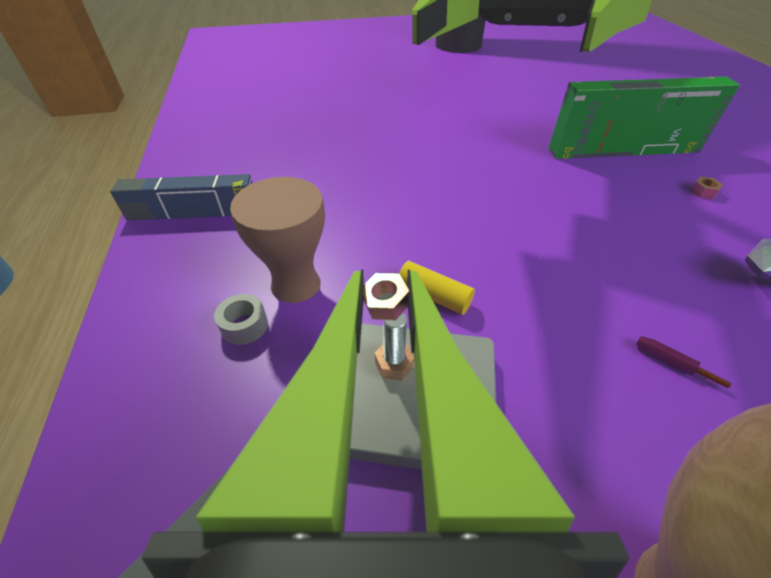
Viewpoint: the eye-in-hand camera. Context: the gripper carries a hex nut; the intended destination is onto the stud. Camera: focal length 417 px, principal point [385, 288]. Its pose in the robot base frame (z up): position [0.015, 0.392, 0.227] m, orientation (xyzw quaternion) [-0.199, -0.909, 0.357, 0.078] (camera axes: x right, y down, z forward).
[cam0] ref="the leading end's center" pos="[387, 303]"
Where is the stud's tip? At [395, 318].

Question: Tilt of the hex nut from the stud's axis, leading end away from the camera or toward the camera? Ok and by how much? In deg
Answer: 3° away

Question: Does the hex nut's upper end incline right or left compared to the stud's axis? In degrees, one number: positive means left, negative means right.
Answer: +8

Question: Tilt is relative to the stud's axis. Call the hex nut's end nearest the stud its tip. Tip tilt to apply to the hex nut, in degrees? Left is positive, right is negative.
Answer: +8°

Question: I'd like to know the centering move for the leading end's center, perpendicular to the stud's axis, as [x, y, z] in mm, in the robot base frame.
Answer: [-4.8, -0.5, 0.0]

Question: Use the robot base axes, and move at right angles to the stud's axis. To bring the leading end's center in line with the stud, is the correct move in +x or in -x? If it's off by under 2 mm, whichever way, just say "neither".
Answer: -x

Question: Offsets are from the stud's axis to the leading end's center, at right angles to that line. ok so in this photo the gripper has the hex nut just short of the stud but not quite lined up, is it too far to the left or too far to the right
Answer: too far to the left

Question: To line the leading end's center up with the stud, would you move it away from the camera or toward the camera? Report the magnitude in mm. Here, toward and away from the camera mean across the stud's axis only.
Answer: 3 mm away

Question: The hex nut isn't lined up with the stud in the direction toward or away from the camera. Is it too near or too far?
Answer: Too near

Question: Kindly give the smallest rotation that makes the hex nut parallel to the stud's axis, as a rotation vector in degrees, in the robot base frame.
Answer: [-1, -9, 0]

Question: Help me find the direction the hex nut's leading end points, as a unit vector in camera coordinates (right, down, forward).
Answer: [0.14, 0.63, 0.76]

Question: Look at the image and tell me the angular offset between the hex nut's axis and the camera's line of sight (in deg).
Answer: 38

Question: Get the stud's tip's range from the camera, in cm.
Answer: 20.9 cm

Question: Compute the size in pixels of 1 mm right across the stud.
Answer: 2.0

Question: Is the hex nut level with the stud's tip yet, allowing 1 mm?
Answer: No

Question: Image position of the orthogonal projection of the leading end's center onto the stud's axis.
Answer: [395, 299]

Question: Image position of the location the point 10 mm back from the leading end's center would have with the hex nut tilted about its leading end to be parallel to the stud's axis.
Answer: [387, 289]

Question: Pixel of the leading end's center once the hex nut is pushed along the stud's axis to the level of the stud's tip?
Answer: [387, 322]

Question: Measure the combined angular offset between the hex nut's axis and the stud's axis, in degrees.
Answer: 9
